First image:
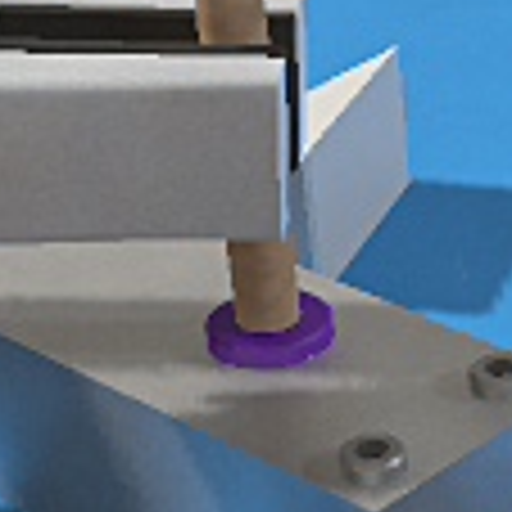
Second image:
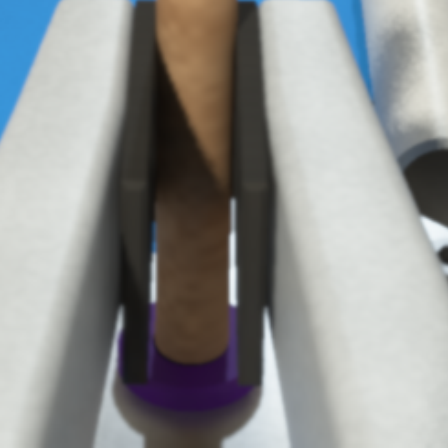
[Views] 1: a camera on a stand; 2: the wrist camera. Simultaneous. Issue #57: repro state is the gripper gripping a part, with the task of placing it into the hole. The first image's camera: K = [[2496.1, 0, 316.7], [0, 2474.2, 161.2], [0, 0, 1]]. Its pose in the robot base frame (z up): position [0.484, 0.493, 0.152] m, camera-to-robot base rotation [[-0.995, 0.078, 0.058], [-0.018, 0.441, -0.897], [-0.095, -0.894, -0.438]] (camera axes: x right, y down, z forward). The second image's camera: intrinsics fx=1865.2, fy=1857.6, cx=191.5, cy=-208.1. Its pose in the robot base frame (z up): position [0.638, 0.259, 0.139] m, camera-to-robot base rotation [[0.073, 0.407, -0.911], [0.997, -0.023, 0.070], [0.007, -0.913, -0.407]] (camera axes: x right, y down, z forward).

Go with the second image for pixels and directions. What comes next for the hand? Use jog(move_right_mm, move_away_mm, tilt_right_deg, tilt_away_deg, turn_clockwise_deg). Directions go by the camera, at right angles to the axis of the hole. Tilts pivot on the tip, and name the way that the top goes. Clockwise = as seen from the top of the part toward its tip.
jog(-0.1, 0.0, 0, 0, 0)
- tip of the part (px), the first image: [268, 316]
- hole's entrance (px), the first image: [268, 317]
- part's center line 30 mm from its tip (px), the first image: [235, 53]
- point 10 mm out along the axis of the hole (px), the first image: [258, 232]
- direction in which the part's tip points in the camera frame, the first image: [0.10, 0.89, 0.44]
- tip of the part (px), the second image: [191, 338]
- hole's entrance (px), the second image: [190, 339]
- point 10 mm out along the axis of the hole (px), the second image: [191, 249]
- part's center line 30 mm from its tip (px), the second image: [196, 53]
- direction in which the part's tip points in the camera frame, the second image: [-0.01, 0.91, 0.41]
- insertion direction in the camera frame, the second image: [-0.01, 0.91, 0.41]
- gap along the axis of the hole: 0.2 mm
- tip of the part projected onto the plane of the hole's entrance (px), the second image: [191, 339]
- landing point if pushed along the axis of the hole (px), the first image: [268, 318]
